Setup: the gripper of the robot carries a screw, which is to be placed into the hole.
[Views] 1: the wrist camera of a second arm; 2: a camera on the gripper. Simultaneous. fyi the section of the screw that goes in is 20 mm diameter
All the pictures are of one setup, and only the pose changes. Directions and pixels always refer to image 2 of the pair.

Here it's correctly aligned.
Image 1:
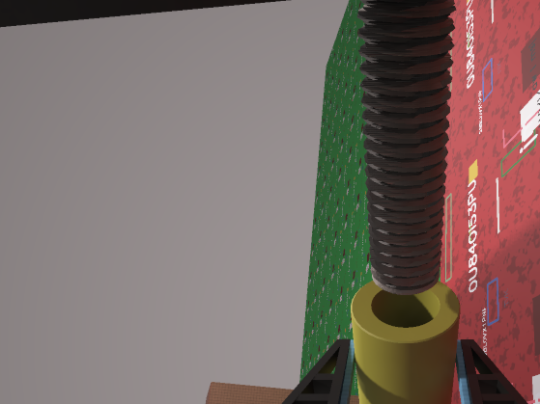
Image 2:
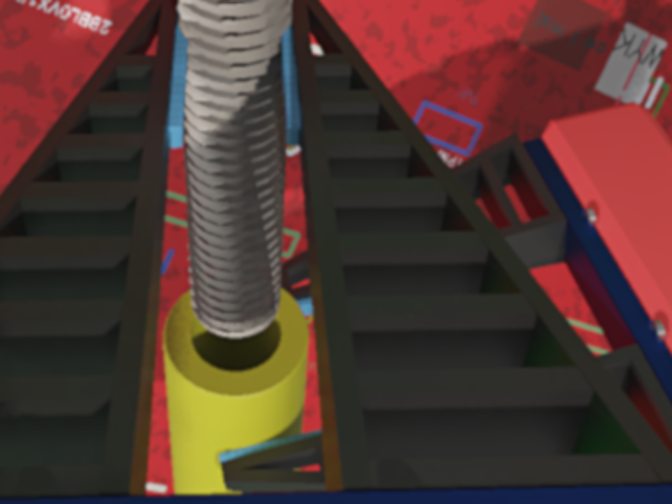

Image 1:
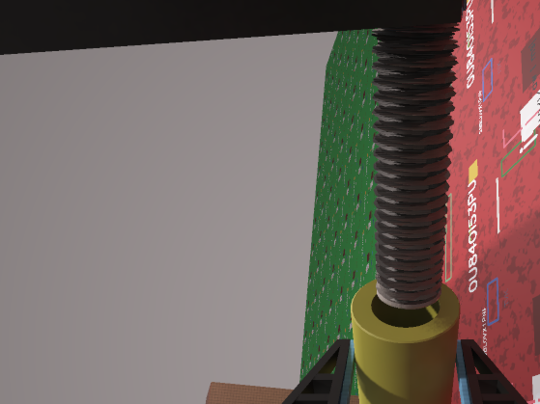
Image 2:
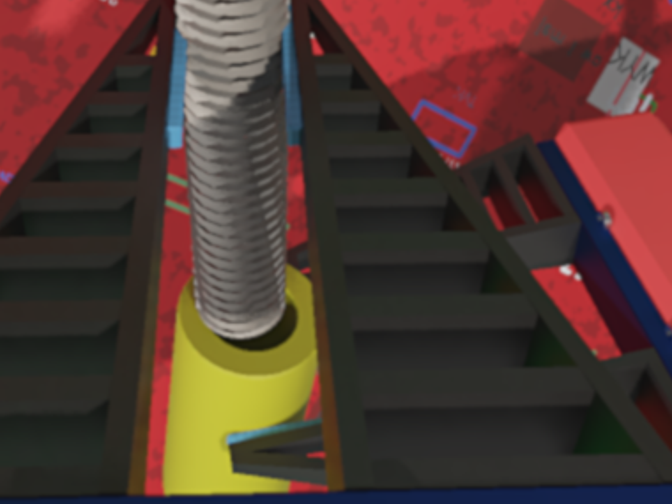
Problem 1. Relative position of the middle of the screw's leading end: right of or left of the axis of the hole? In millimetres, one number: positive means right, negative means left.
-2.8
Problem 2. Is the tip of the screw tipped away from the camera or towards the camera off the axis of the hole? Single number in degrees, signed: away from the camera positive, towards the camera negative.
1
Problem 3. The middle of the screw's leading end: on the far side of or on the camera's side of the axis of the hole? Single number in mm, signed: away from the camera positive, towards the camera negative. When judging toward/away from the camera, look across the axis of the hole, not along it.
0.2
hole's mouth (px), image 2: (252, 311)
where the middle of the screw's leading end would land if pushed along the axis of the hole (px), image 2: (240, 308)
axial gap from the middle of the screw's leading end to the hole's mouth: 2.4 mm
